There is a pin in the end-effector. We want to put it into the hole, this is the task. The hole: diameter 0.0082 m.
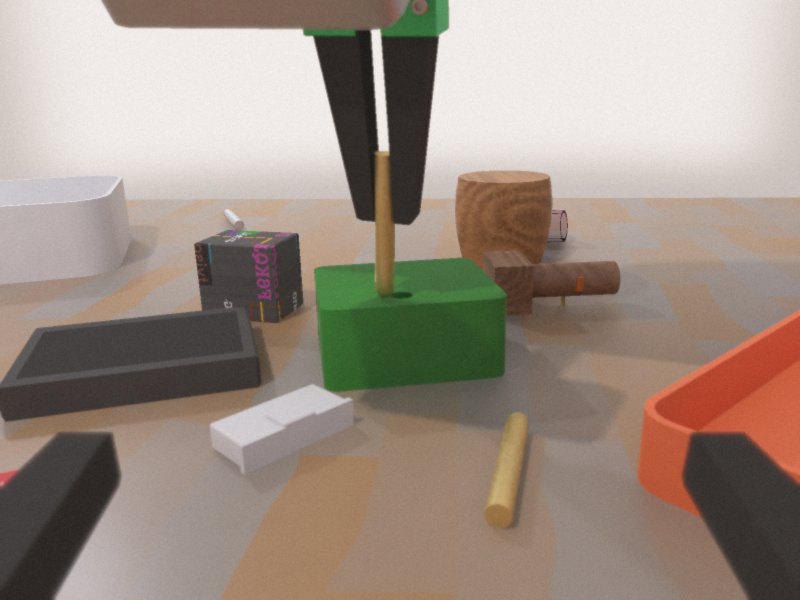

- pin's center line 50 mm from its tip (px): (385, 158)
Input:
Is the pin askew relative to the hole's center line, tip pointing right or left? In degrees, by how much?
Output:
left, 2°
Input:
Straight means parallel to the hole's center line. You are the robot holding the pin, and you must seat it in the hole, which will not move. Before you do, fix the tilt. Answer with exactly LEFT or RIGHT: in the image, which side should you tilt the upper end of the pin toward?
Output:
LEFT
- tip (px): (384, 296)
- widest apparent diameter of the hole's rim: 23 px
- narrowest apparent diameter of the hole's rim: 7 px
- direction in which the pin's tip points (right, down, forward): [-0.01, 0.90, 0.43]
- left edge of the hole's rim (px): (390, 295)
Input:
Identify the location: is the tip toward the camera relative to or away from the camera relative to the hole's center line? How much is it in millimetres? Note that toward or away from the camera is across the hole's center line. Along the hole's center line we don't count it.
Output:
toward, 1.6 mm
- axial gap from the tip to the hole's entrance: 0.2 mm
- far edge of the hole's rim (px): (401, 291)
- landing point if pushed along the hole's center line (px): (384, 297)
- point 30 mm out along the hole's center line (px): (399, 213)
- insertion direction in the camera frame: [0.02, 0.95, 0.32]
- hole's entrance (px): (401, 295)
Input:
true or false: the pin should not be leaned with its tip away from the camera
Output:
true
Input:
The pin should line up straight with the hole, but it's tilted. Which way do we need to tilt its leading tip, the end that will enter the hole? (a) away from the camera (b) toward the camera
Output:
b
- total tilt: 8°
